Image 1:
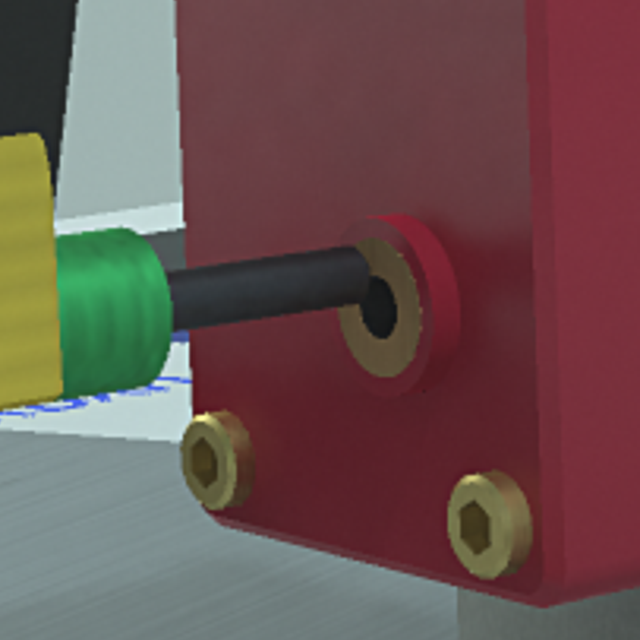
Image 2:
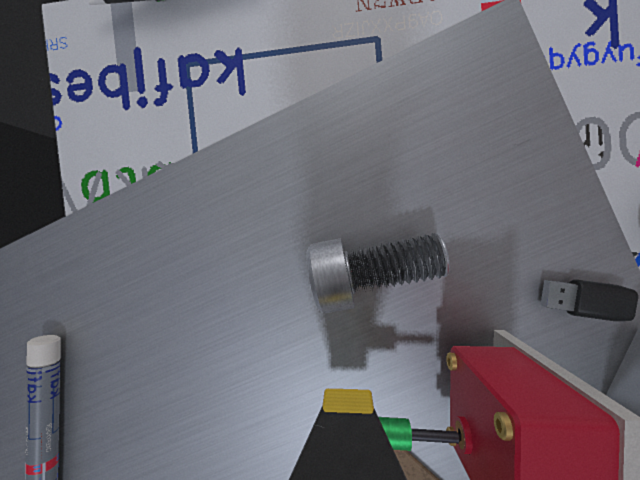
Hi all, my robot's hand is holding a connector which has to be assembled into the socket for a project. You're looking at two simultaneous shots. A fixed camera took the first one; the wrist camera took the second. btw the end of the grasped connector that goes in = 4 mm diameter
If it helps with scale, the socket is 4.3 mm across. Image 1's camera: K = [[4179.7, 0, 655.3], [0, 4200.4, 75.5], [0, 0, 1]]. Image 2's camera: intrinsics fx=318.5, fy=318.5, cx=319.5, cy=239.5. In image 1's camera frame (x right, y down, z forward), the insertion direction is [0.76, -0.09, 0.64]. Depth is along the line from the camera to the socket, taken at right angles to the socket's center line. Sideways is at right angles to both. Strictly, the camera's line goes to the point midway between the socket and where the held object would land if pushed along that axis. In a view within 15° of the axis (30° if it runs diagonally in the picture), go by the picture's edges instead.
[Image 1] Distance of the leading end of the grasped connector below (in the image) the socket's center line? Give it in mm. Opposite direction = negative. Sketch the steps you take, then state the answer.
Tip at (359, 273), socket at (378, 307)
Gap along the axis ≈ 1.2 mm
Pushed straight in, it lands at (373, 271)
Its miss has a component of 36.5 px up in the image
Scale that way ≈ 14.95 px/mm
Offset = 36.5 / 14.95 = 2.4 mm
=> -2.4
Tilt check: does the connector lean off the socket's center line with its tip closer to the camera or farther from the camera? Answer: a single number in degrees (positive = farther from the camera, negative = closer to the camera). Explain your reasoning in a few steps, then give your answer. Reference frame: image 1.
Tip at (359, 273)
20 mm back along its center line: (102, 311)
If it were straight, that would be at (106, 312)
The difference has a component of 4.0 px farther from the camera
At about 8.3 px/mm, that's 4.0 / 8.3 = 0.5 mm
Its rear end leans asin(0.5 / 20) = 1° that way, so its tip points closer to the camera
=> -1
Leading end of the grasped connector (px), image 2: (458, 437)
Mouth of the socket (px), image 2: (459, 434)
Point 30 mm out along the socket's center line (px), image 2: (379, 431)
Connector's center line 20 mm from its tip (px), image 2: (403, 433)
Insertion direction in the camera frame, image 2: [1.00, -0.01, -0.08]
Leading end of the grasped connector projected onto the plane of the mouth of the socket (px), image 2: (462, 437)
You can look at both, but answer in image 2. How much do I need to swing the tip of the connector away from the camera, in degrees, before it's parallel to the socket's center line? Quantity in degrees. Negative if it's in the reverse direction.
-1
